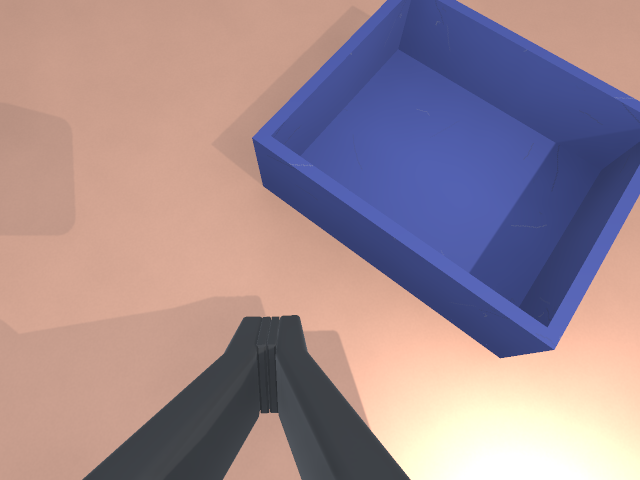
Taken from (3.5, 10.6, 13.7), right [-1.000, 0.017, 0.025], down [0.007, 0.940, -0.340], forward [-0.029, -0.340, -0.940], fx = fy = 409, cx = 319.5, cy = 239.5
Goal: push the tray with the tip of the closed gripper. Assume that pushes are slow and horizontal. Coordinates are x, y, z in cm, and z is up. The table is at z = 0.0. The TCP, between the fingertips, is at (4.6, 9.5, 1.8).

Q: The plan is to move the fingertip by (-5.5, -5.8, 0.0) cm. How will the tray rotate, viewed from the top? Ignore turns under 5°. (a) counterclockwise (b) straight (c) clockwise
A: b
